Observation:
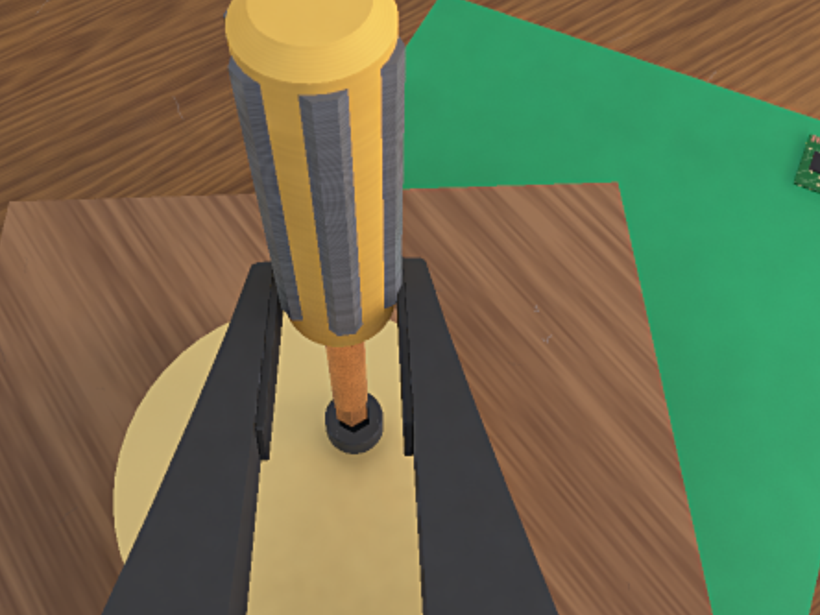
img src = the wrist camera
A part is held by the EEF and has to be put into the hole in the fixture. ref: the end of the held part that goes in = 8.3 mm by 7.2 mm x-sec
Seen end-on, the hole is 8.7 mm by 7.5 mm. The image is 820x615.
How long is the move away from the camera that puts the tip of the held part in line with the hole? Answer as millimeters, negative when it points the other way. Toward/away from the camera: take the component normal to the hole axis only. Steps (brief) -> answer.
Tip at (351, 411), hole at (353, 416)
Gap along the axis ≈ 5.6 mm
Pushed straight in, it lands at (352, 419)
Its miss has a component of 2.5 px closer to the camera
Scale that way ≈ 3.82 px/mm
Offset = 2.5 / 3.82 = 0.7 mm
Answer: 0.7
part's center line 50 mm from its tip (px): (342, 318)
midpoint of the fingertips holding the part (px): (339, 272)
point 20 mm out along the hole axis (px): (350, 385)
